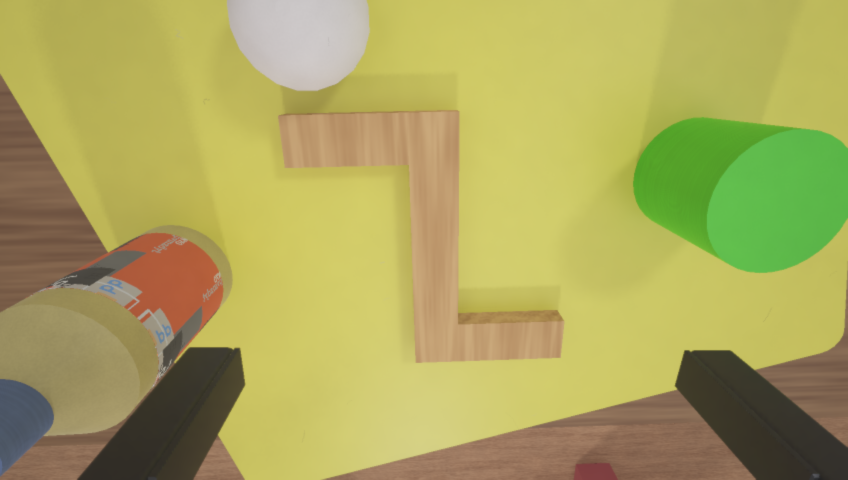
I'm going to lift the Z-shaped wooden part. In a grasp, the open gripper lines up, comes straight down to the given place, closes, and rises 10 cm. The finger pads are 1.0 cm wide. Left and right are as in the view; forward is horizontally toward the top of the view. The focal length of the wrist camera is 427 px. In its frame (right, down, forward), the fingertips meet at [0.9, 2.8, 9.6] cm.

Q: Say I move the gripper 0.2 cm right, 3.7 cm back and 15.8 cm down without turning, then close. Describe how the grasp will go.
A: The fingers miss it, and close on air.
